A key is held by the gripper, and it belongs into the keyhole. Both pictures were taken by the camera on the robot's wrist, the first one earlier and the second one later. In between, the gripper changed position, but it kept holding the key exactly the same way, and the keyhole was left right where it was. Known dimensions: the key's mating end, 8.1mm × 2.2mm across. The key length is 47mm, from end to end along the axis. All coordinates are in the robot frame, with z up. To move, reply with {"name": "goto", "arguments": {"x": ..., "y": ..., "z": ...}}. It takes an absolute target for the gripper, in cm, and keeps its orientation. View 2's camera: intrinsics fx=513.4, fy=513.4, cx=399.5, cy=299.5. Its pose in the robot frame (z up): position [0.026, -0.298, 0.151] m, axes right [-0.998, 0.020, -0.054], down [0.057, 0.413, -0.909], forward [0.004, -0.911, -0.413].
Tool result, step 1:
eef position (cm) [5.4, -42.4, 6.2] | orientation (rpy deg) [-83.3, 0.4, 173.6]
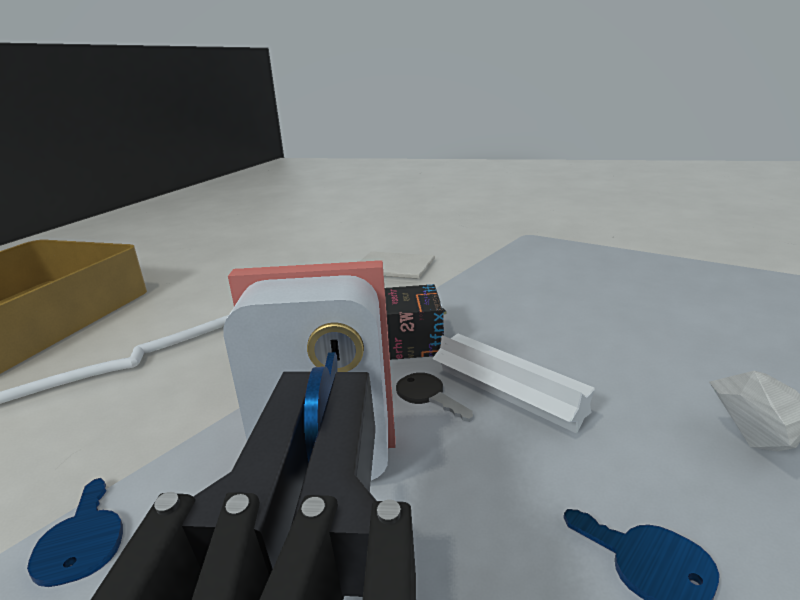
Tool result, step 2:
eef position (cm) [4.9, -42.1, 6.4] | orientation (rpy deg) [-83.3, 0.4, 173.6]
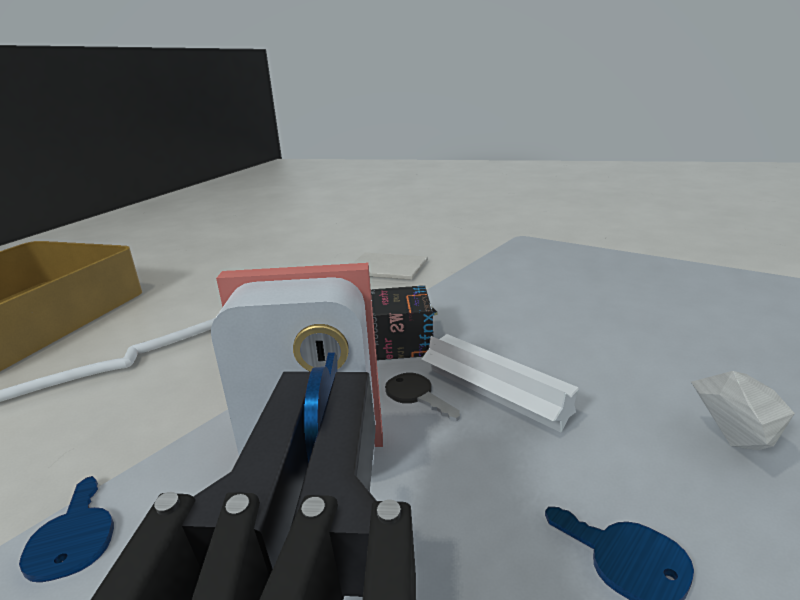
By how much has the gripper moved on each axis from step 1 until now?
[-0.5, 0.3, 0.2]
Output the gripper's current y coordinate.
-42.1 cm
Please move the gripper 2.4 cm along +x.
{"name": "goto", "arguments": {"x": 7.3, "y": -42.1, "z": 6.4}}
